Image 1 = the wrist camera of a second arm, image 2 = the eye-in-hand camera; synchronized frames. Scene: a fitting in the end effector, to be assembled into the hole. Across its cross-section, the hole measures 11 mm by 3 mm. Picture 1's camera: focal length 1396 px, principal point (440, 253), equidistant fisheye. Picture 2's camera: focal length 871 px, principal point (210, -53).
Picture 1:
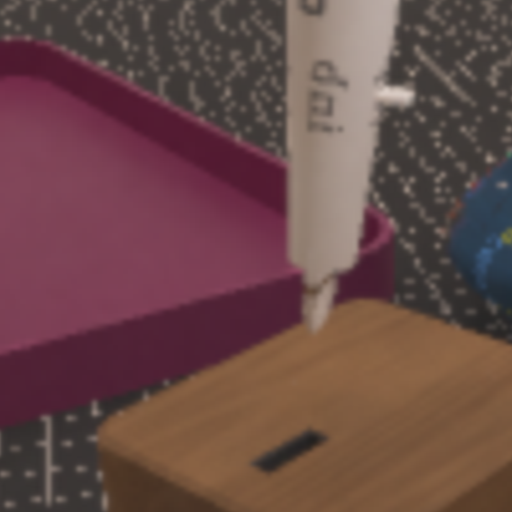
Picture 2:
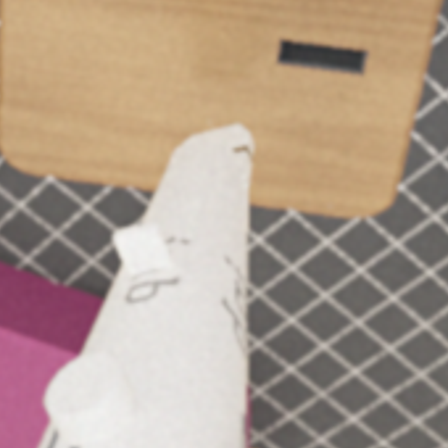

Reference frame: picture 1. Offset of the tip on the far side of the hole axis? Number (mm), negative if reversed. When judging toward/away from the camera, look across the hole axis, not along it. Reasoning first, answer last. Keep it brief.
Picture 1: tip at (318, 323), hole at (290, 450)
Picture 2: tip at (216, 134), hole at (322, 57)
Let g be the gap along the axis, d the offset away from picture 1's camera, and s the offset to the right in picture 1
s ≈ 4.4 mm
In picture 1 it looks 17.0 mm out along the axis: 0.86 g + 0.51 d - 0.01 s = 17.0
In picture 2 it looks -13.8 mm across the axis (right is positive): -0.86 d - 0.51 s = -13.8
Solving: g = 11.9 mm, d = 13.4 mm
Answer: 13.4
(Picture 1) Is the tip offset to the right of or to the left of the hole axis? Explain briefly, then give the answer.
Tip at (318, 323), hole at (290, 450)
Gap along the axis ≈ 11.8 mm
Pushed straight in, it lands at (320, 399)
Its miss has a component of 32.7 px to the right
Scale that way ≈ 7.47 px/mm
Offset = 32.7 / 7.47 = 4.4 mm
Answer: Right
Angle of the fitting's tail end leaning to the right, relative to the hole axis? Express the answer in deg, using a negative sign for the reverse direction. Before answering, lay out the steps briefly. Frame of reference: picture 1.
Tip at (318, 323)
30 mm back along its center line: (333, 112)
If it were straight, that would be at (312, 110)
The difference has a component of 21.7 px to the right
At about 7.91 px/mm, that's 21.7 / 7.91 = 2.7 mm
Its tail end leans asin(2.7 / 30) = 5° that way, so its tip points to the left
Answer: 5
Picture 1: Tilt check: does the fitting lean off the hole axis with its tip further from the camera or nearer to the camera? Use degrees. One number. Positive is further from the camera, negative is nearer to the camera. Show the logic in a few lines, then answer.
If it were straight, the fitting would be seen about 64° from end-on
It's seen about 64° from end-on
Its tail end leans 64 - 64 = 0°
Answer: 0
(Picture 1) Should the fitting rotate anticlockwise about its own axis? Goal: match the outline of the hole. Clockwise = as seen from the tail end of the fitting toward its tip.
No
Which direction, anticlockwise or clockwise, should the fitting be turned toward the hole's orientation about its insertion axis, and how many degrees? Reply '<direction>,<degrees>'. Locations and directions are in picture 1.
clockwise,26
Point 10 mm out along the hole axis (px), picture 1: (286, 383)
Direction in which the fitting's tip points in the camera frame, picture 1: [-0.10, 0.92, 0.39]
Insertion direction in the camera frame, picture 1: [-0.01, 0.92, 0.39]
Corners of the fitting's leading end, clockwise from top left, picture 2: (192, 136), (238, 124), (241, 131), (195, 143)
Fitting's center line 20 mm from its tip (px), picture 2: (195, 231)
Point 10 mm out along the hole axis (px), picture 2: (325, 97)
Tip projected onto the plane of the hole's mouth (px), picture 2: (222, 84)
